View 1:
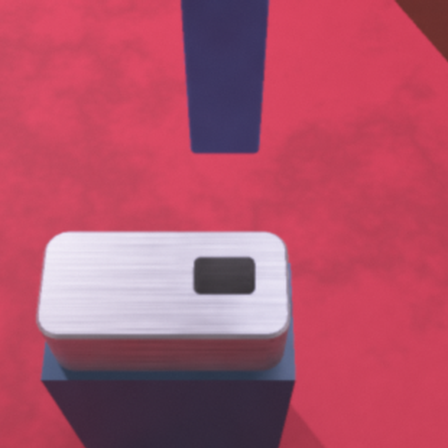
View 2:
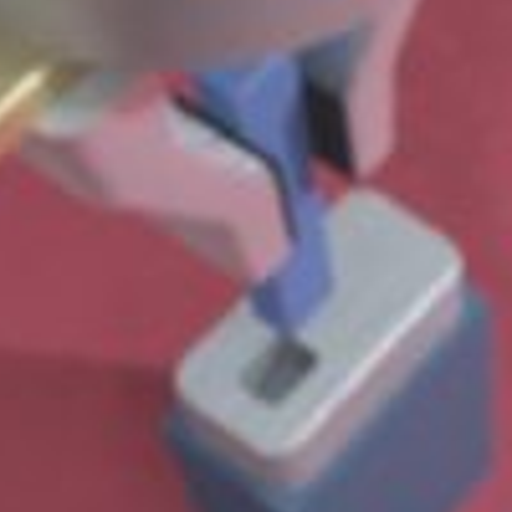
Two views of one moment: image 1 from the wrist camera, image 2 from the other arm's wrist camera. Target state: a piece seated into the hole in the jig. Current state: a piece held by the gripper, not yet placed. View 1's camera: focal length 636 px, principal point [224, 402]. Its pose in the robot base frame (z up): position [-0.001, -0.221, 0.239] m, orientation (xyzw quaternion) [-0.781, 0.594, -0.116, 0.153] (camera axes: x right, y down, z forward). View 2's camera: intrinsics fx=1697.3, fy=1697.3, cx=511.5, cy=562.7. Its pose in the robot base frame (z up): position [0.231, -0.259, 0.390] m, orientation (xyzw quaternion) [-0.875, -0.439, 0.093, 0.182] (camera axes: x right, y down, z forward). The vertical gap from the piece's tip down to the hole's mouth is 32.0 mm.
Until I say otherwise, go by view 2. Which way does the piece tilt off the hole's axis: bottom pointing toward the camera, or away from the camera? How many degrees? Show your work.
If it were straight, the piece would be seen about 33° from end-on
It's seen about 33° from end-on
Its tail end leans 33 - 33 = 0°
So: 0°
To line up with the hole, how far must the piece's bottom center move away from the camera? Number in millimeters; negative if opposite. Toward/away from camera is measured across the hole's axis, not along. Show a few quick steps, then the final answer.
View 2: bottom at [294, 302], hole at [278, 369]
View 1: bottom at [224, 137], hole at [224, 275]
Let g be the gap along the axis, d the offset away from view 2's camera, and s the offset to the right in view 2
s ≈ 5.5 mm
In view 2 it looks 10.1 mm out along the axis: 0.52 g + 0.86 d - 0.01 s = 10.1
In view 1 it looks 25.3 mm out along the axis: 0.55 g - 0.66 d + 0.51 s = 25.3
Solving: g = 31.9 mm, d = -7.5 mm
So: 7.5
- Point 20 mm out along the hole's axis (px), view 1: [224, 218]
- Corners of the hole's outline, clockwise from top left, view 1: [193, 256], [255, 256], [256, 295], [192, 295]
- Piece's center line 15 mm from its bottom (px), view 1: [224, 68]
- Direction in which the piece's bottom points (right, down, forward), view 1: [0.00, 0.38, 0.93]
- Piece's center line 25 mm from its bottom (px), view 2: [275, 214]
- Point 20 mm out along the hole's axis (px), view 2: [263, 312]
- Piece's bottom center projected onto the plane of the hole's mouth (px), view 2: [315, 396]
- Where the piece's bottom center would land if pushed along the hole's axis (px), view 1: [224, 242]
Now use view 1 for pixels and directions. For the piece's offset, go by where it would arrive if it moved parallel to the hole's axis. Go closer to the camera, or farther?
Closer.
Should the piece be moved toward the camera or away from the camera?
toward the camera
